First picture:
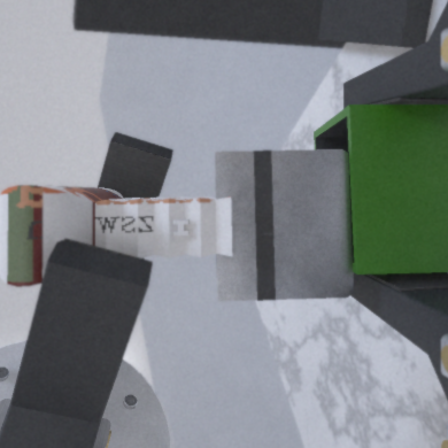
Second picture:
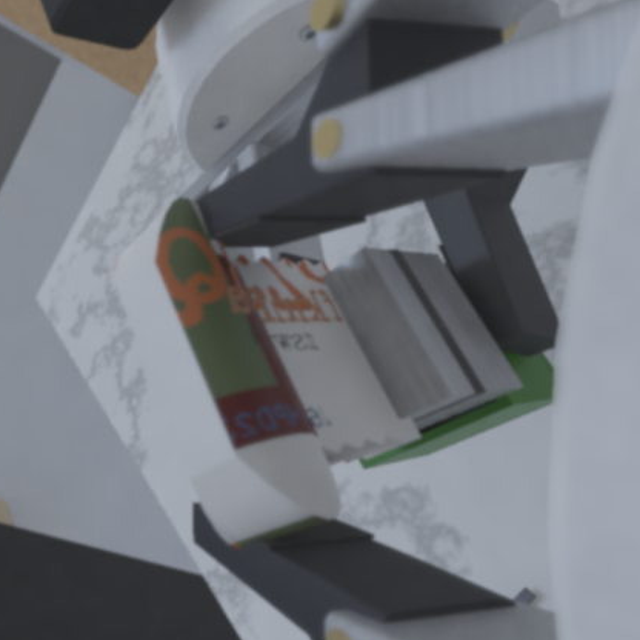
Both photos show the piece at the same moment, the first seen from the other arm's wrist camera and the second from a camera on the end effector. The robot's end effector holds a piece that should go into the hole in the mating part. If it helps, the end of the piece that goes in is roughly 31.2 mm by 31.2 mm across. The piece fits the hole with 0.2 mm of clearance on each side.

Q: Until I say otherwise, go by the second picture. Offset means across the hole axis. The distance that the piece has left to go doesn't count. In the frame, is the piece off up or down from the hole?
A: up

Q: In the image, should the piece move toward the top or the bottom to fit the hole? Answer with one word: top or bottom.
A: bottom

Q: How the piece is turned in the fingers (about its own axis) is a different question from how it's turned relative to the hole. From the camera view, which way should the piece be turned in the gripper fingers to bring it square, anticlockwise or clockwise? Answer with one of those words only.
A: clockwise

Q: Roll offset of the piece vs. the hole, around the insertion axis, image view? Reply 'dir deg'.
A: cw 2

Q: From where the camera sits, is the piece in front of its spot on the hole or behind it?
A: in front
